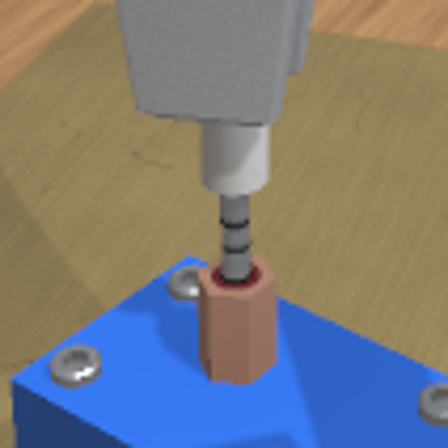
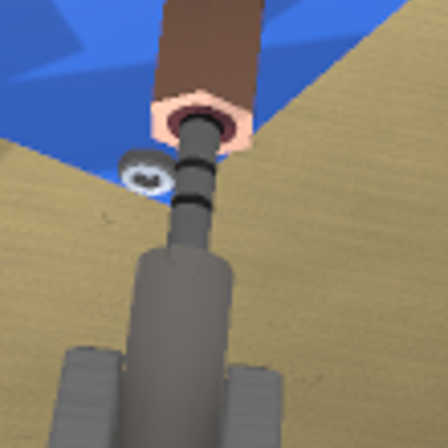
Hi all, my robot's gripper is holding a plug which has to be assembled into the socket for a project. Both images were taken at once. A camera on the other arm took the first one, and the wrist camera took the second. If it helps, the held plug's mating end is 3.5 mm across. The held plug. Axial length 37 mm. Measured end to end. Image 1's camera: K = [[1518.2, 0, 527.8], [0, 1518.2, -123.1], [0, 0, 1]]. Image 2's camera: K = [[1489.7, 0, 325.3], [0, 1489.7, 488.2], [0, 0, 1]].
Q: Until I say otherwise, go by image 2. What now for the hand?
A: It's lined up and straight, so push it straight in.
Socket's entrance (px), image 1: (236, 275)
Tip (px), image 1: (236, 274)
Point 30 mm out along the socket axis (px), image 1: (233, 59)
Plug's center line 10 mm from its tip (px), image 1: (235, 205)
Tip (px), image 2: (200, 127)
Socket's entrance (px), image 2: (201, 126)
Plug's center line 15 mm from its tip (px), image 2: (184, 281)
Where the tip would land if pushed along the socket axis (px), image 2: (200, 125)
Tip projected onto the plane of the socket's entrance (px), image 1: (236, 275)

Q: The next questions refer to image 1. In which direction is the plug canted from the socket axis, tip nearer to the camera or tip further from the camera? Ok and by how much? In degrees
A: 0°
